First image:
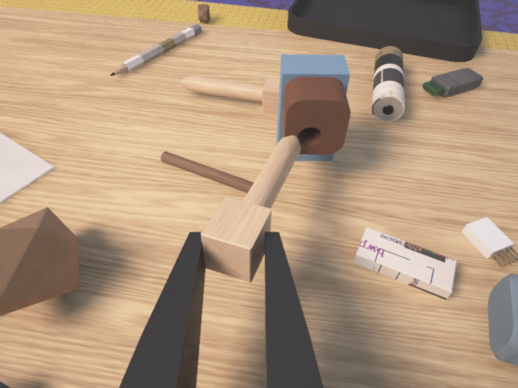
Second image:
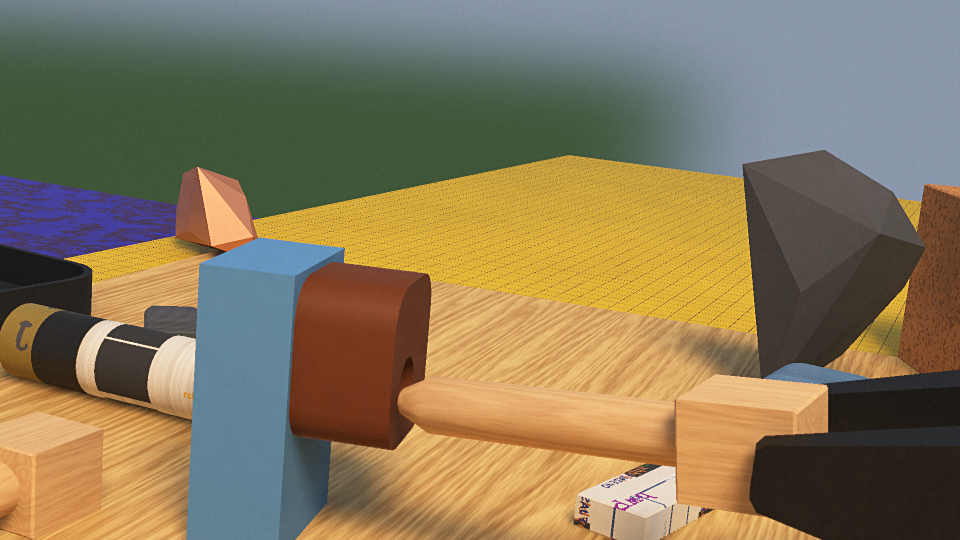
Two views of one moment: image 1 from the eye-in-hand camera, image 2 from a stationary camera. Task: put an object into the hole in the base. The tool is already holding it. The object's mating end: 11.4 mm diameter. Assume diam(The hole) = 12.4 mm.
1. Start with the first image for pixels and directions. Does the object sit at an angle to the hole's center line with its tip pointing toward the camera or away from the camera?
away
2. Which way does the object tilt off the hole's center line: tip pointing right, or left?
right
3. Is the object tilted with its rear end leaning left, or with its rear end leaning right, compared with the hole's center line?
left
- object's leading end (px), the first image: [293, 140]
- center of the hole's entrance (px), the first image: [309, 136]
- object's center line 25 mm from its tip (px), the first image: [277, 167]
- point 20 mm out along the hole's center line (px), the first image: [313, 164]
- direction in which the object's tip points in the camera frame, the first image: [0.34, -0.59, 0.73]
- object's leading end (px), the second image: [405, 401]
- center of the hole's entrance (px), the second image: [405, 386]
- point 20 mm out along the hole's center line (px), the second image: [501, 399]
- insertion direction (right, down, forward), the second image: [-0.98, -0.12, 0.17]
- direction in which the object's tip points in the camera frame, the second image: [-0.86, -0.05, 0.51]
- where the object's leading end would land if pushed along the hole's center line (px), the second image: [395, 399]
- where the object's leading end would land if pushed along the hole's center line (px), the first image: [293, 137]
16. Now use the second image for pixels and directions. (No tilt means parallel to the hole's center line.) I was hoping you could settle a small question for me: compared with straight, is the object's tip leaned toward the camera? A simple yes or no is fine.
No
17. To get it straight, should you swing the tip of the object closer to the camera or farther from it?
closer
